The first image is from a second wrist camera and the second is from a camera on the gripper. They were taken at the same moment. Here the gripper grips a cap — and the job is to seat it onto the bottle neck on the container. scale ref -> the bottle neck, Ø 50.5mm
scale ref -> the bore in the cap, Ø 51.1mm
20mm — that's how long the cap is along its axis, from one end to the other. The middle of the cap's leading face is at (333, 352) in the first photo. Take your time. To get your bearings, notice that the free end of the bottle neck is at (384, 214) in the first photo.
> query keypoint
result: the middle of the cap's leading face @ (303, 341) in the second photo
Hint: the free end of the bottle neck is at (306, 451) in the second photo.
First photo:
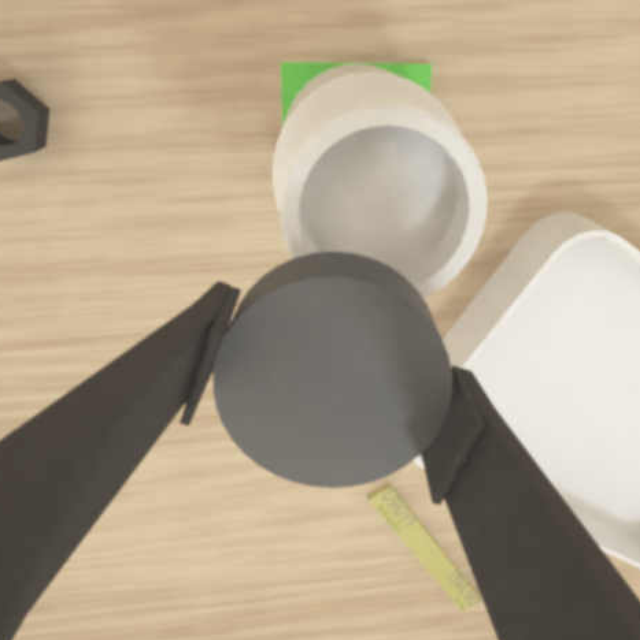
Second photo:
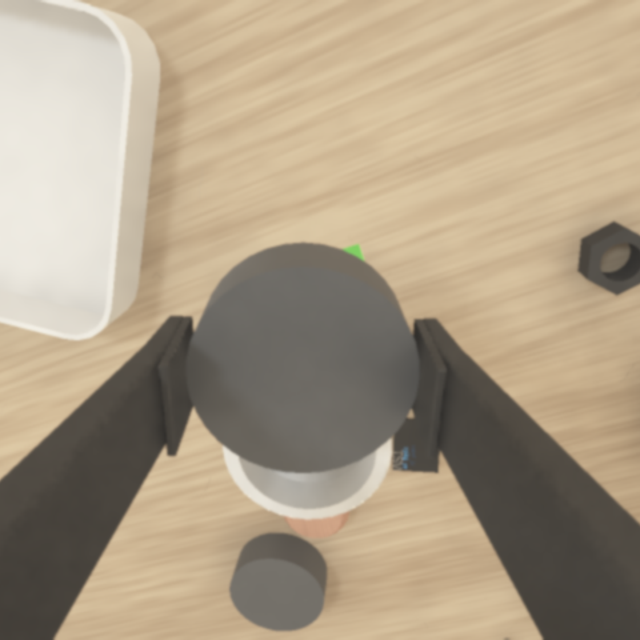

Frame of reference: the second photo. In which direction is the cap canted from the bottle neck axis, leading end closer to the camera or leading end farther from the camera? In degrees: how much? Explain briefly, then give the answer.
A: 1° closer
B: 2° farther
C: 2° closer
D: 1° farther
If it were straight, the cap would be seen about 23° from end-on
It's seen about 25° from end-on
Its rear end leans 25 - 23 = 2° farther from the camera, so its leading end points closer to the camera
Answer: C
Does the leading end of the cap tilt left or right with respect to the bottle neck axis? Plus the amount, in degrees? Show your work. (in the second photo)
Leading end at (303, 341)
20 mm back along its center line: (303, 377)
If it were straight, that would be at (298, 373)
The difference has a component of 5.1 px right
At about 4.28 px/mm, that's 5.1 / 4.28 = 1.2 mm
Its rear end leans asin(1.2 / 20) = 3° that way, so its leading end points left
Answer: Left, 3°
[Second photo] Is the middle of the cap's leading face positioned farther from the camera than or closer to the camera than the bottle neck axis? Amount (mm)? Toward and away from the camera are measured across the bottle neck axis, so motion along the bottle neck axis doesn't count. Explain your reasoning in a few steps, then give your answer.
The second photo: leading end at (303, 341), bottle neck at (306, 451)
The first photo: leading end at (333, 352), bottle neck at (384, 214)
Let g be the gap along the axis, d the offset away from the second photo's camera, and s the offset to the right in the second photo
s ≈ -4.6 mm
In the second photo it looks -28.5 mm out along the axis: 0.55 g + 0.83 d + 0.02 s = -28.5
In the first photo it looks 27.6 mm out along the axis: 0.29 g - 0.62 d - 0.73 s = 27.6
Solving: g = 4.3 mm, d = -37.1 mm
Answer: Closer, 37.1 mm
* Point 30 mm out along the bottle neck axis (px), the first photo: (401, 256)
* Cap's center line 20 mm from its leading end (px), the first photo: (332, 390)
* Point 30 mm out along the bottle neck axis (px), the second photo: (300, 520)
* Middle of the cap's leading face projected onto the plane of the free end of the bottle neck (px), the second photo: (304, 334)
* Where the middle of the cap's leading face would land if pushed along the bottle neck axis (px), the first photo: (332, 344)
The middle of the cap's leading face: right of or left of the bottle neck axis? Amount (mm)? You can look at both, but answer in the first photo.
Left, 18.6 mm
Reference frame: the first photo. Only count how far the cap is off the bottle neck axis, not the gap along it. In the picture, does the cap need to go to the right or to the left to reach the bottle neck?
It needs to go to the right.
